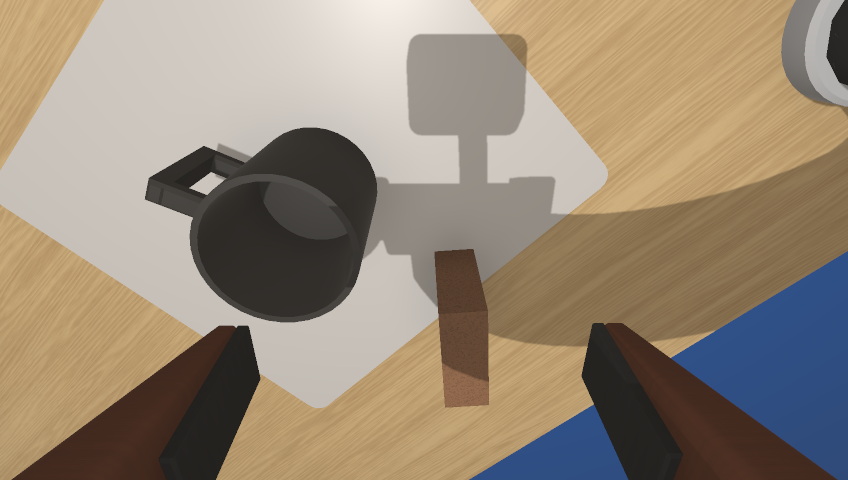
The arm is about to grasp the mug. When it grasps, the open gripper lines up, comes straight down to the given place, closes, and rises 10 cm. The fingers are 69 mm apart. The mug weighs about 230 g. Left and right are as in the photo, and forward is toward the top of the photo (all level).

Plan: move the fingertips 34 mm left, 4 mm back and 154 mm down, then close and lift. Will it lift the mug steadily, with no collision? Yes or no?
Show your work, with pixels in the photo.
Open fingertips: (290, 160) and (421, 159)
Their height above the table: 53 mm
Way in: a finger hits the mug at (265, 181).
Answer: No

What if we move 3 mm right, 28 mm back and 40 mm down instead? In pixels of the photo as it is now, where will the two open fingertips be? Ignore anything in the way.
(322, 337) and (539, 335)

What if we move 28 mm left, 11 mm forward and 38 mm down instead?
(191, 228) and (443, 226)
